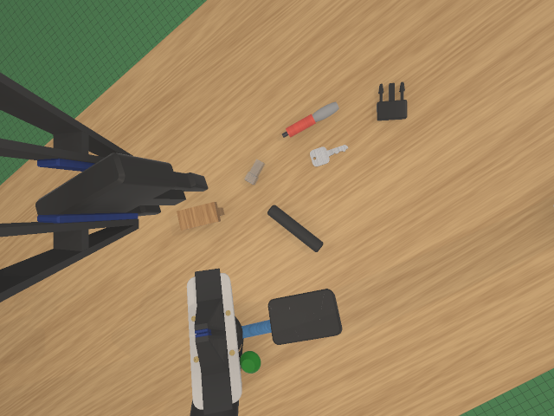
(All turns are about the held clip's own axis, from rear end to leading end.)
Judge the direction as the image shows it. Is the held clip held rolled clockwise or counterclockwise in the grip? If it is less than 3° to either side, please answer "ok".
Counterclockwise
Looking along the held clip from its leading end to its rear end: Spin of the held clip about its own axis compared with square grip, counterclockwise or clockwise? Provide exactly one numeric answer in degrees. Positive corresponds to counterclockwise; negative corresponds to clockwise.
-23
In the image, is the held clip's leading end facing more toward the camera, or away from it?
Away
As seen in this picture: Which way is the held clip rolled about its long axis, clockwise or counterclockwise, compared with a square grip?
Counterclockwise
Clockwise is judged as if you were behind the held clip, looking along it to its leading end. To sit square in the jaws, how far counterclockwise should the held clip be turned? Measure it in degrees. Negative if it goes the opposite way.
-23
